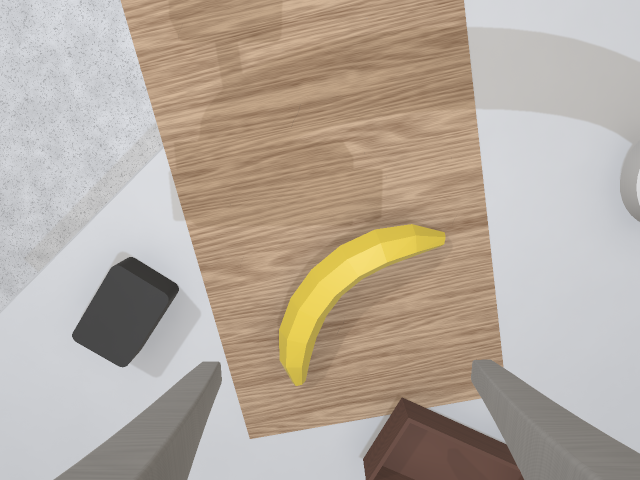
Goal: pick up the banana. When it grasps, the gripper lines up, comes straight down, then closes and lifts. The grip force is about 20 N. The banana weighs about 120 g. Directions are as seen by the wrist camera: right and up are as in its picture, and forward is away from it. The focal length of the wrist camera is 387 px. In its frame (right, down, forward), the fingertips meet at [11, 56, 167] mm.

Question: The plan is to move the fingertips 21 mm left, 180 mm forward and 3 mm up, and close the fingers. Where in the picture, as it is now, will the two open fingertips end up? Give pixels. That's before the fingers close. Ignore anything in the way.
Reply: [248, 299] and [369, 298]

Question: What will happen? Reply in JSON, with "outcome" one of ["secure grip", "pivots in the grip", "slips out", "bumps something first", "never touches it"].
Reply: {"outcome": "secure grip"}
